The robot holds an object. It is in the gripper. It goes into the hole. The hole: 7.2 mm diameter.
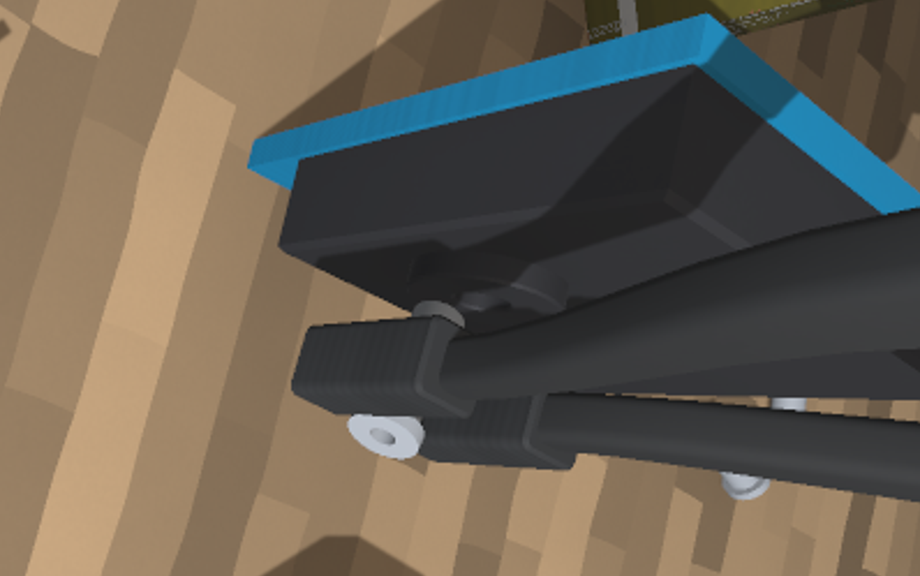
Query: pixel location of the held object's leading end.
[439, 317]
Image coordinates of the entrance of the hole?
[482, 302]
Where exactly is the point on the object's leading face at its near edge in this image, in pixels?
[443, 303]
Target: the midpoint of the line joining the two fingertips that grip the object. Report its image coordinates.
[374, 396]
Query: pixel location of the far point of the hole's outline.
[480, 310]
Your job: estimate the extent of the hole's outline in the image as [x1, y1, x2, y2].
[454, 293, 511, 311]
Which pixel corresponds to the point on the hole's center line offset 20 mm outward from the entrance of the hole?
[449, 450]
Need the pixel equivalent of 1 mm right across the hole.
8.0
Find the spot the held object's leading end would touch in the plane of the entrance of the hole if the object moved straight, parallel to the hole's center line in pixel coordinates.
[446, 284]
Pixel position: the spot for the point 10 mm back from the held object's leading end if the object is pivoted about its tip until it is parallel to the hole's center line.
[421, 393]
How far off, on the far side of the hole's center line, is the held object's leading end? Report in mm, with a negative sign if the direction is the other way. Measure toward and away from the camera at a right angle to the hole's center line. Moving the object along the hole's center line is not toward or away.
-5
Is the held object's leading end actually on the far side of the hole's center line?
no
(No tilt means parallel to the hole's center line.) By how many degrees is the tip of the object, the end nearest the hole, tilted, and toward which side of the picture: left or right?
10° to the right
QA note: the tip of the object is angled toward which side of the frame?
Right
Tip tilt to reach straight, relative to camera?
21° toward the camera.
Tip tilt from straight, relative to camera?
21° away from the camera.
